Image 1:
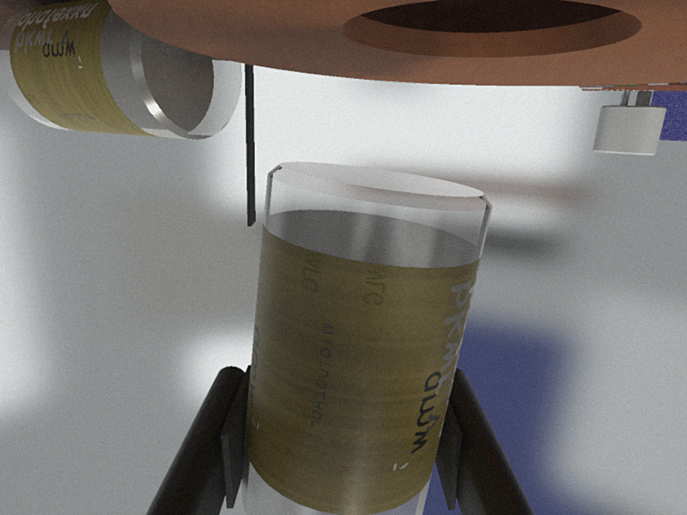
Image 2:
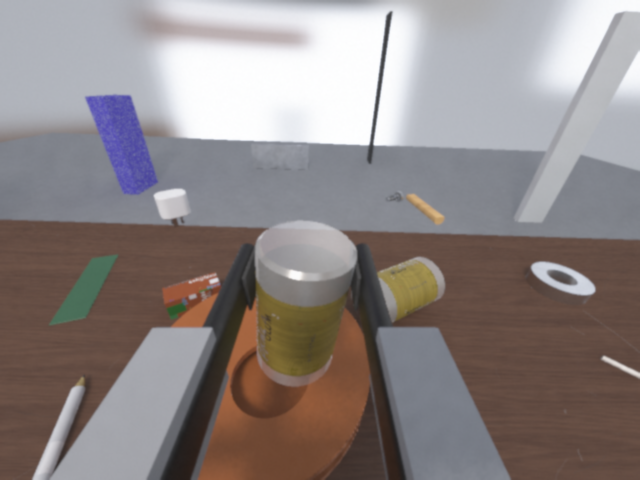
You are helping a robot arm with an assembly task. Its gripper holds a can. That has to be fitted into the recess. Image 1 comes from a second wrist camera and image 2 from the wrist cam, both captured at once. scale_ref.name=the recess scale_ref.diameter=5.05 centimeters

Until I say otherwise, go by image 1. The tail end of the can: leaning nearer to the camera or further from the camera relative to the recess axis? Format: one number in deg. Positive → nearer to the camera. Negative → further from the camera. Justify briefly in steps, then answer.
Leading end at (380, 176)
50 mm back along its center line: (346, 393)
If it were straight, that would be at (366, 394)
The difference has a component of 2.8 px nearer to the camera
At about 2.52 px/mm, that's 2.8 / 2.52 = 1.1 mm
Its tail end leans asin(1.1 / 50) = 1° that way, so its leading end points further from the camera
=> 1
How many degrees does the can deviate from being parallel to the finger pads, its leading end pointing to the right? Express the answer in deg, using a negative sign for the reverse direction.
7
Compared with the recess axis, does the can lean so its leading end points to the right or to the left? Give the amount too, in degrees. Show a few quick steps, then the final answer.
Leading end at (380, 176)
50 mm back along its center line: (346, 393)
If it were straight, that would be at (366, 394)
The difference has a component of 18.7 px to the left
At about 4.32 px/mm, that's 18.7 / 4.32 = 4.3 mm
Its tail end leans asin(4.3 / 50) = 5° that way, so its leading end points to the right
=> 5° right
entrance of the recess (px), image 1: (479, 36)
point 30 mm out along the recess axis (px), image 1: (459, 199)
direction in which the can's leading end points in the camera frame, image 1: [0.13, -0.95, -0.27]
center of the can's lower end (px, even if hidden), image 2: (295, 350)
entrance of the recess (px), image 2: (270, 374)
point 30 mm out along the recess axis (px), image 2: (267, 346)
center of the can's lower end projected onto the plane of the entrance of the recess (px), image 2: (295, 374)
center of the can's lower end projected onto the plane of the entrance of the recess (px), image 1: (390, 32)
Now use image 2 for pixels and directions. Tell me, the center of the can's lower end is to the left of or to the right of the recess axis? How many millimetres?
16.0 mm right
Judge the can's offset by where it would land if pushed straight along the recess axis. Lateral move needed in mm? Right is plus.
-16.0 mm
